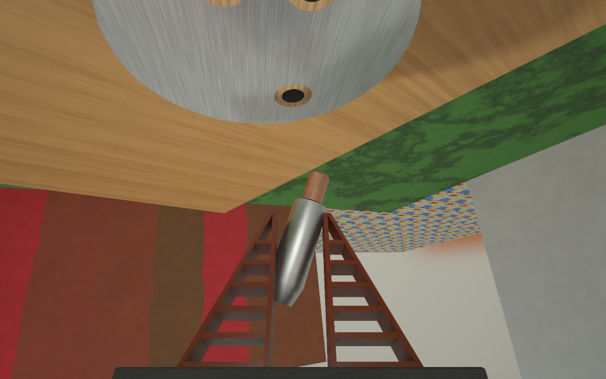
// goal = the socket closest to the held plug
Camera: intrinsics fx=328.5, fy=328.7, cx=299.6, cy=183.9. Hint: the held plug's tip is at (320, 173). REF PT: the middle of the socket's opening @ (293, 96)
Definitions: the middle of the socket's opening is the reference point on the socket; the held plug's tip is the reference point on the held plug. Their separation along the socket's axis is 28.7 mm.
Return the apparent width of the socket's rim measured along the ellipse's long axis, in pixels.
23 px
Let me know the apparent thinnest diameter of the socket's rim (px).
14 px
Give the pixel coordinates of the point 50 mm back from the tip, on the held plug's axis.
(281, 297)
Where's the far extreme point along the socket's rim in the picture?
(294, 102)
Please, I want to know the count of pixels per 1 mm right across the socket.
2.5
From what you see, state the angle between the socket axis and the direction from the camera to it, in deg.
55 deg
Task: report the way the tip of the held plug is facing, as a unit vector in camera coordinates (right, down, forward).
[0.30, -0.90, 0.32]
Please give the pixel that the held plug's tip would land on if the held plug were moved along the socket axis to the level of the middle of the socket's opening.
(313, 113)
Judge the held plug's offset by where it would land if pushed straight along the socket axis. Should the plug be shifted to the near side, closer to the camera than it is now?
Yes
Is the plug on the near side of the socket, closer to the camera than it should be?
No
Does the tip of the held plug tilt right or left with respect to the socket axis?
Right
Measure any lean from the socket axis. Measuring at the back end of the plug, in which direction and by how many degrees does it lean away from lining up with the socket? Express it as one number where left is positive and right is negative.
+22°
